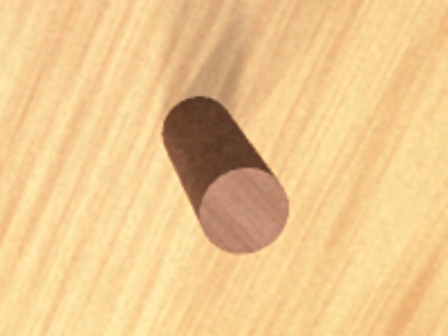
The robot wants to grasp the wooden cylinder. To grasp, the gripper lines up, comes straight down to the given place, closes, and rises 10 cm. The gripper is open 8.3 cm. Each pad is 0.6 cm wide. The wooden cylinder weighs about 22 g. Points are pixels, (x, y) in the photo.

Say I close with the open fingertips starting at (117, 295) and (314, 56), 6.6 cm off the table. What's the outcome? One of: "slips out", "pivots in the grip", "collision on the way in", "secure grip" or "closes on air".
secure grip
